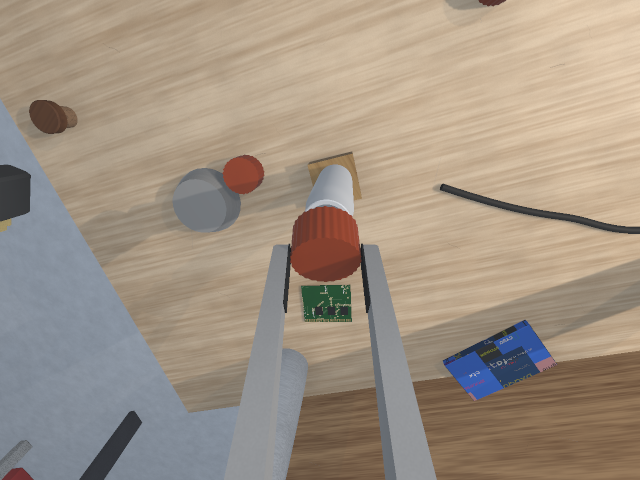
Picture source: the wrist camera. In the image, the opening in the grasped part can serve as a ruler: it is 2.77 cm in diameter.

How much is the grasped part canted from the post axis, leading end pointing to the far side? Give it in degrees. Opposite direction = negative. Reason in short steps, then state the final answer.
Leading end at (325, 230)
10 mm back along its center line: (325, 245)
If it were straight, that would be at (323, 238)
The difference has a component of 7.8 px to the far side
At about 1.92 px/mm, that's 7.8 / 1.92 = 4.1 mm
Its tail end leans asin(4.1 / 10) = 24° that way, so its leading end points to the near side
Final answer: -24

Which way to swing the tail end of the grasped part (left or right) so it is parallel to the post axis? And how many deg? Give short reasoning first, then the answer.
Leading end at (325, 230)
10 mm back along its center line: (325, 245)
If it were straight, that would be at (323, 238)
The difference has a component of 3.2 px right
At about 2.08 px/mm, that's 3.2 / 2.08 = 1.5 mm
Its tail end leans asin(1.5 / 10) = 9° that way, so its leading end points left
Final answer: Left, 9°

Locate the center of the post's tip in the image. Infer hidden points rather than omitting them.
(326, 224)

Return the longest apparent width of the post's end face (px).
49 px

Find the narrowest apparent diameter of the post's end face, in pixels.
46 px

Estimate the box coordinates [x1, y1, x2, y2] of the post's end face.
[302, 201, 350, 246]

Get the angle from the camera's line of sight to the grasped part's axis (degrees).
46°

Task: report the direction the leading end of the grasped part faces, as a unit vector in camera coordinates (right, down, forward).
[0.00, -0.74, 0.67]

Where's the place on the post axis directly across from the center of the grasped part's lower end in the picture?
(325, 230)

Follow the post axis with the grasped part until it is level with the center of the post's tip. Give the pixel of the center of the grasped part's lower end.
(326, 224)
